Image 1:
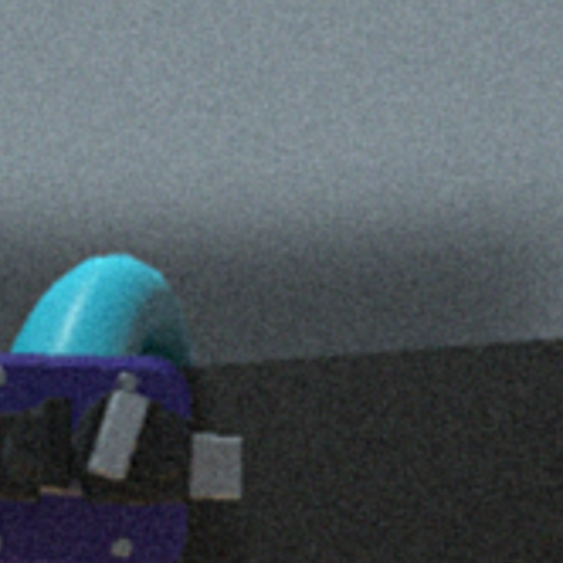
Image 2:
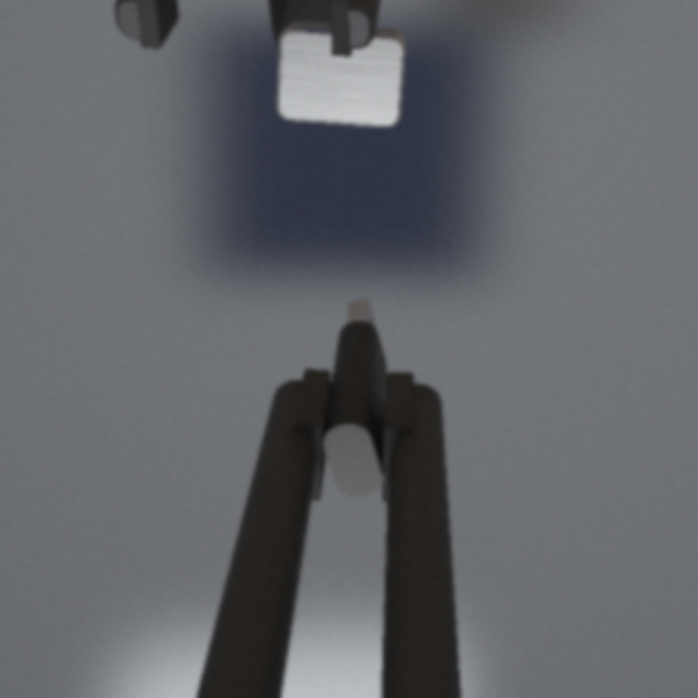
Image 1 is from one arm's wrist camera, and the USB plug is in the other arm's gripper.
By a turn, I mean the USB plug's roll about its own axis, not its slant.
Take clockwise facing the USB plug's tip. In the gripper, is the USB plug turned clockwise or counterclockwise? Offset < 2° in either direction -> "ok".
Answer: Clockwise
